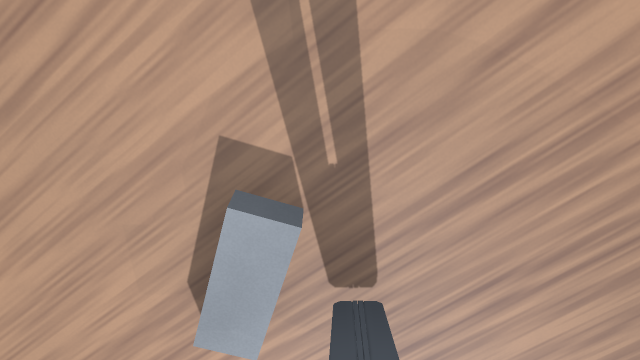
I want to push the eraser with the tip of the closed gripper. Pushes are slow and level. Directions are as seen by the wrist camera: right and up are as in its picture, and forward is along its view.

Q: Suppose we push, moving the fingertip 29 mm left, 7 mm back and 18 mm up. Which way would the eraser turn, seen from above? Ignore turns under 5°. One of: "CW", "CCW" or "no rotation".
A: CCW

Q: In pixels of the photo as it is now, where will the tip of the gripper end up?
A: [264, 255]

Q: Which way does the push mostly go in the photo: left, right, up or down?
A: left

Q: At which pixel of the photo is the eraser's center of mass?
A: [246, 279]
